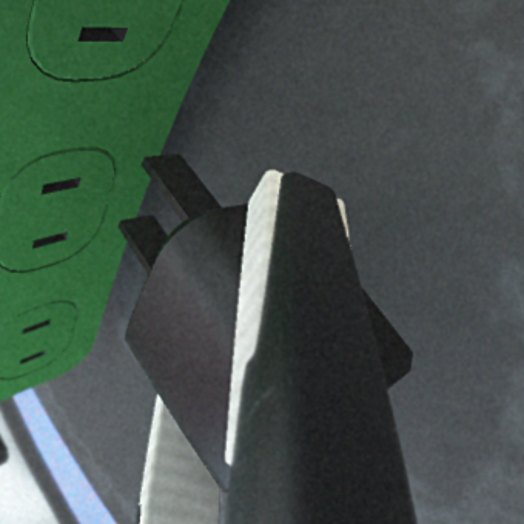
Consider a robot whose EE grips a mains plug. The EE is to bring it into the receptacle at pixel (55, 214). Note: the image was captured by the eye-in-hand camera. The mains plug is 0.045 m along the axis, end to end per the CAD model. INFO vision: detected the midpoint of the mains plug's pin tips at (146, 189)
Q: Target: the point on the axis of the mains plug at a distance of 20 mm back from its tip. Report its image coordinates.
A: (215, 287)
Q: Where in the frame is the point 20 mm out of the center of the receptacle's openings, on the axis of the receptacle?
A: (109, 300)
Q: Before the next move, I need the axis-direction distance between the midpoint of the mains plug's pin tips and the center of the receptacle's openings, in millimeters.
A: 10.7 mm
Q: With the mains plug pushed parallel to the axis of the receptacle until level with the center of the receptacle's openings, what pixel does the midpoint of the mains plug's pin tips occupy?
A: (115, 148)
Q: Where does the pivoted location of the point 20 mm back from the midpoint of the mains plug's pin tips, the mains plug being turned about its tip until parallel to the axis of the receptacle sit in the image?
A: (219, 284)
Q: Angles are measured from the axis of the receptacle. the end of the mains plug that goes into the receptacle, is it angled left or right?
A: right
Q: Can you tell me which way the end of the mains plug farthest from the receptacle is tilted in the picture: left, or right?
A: Left
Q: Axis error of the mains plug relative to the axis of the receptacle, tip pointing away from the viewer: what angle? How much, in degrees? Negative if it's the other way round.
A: 1
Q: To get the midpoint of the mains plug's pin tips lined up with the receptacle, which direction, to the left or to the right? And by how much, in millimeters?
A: left, 14.3 mm
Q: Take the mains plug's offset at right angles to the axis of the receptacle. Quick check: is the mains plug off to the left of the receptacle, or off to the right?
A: It's off to the right.
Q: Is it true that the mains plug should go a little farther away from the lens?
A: Yes
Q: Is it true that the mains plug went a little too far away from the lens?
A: No
